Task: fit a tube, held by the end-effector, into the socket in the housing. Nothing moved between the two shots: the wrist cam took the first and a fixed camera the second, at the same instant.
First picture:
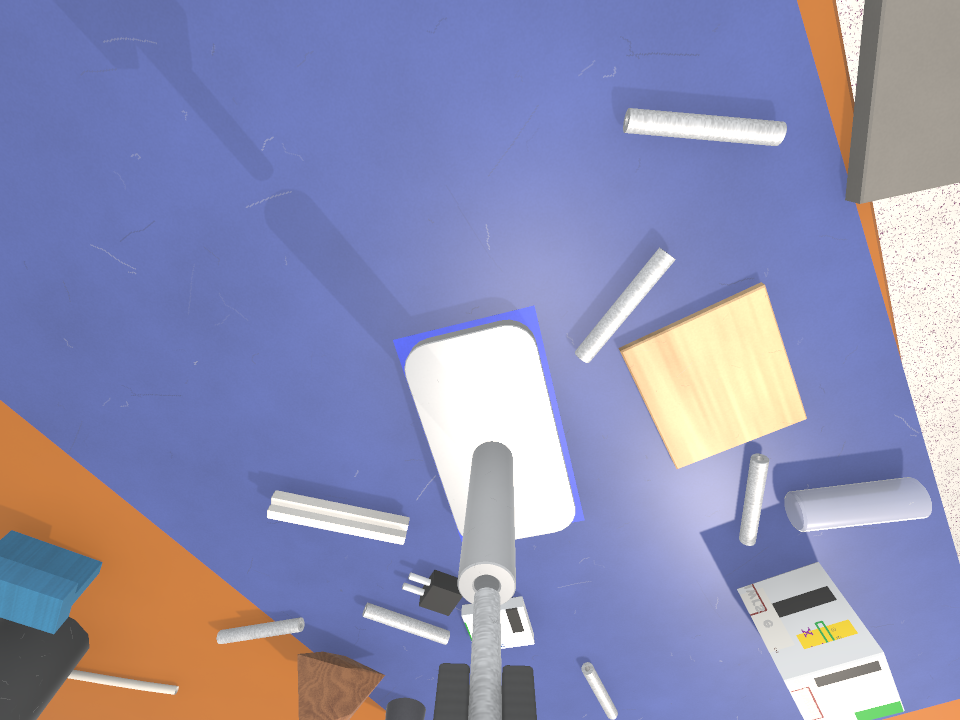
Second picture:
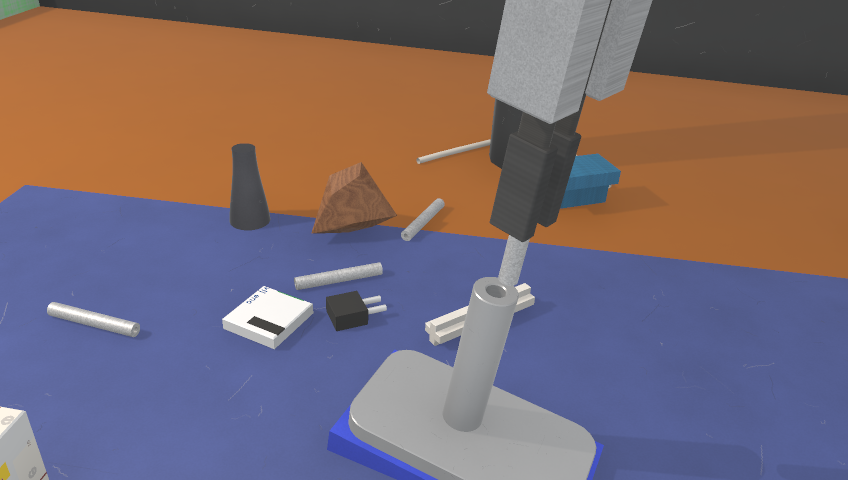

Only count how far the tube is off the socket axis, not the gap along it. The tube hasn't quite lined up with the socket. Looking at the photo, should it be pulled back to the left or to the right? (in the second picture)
It should be pulled back to the left.
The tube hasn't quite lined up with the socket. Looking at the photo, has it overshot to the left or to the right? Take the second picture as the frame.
It has overshot to the right.
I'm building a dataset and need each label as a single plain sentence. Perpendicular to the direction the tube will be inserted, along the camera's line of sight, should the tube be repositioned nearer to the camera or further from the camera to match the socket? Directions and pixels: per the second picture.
It should be repositioned further from the camera.
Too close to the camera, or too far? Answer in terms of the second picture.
Too close.
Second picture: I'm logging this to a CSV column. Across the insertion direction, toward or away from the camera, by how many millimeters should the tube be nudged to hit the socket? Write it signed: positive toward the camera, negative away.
-1.8
